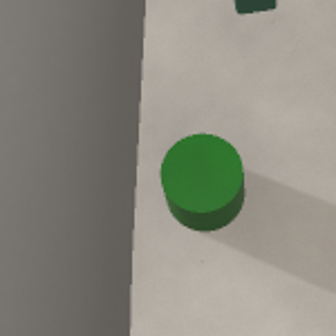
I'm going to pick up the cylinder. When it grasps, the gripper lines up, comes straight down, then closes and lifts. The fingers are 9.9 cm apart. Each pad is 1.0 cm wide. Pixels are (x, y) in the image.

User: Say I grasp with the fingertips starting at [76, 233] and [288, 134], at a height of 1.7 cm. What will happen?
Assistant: It's held firmly, and lifts cleanly.
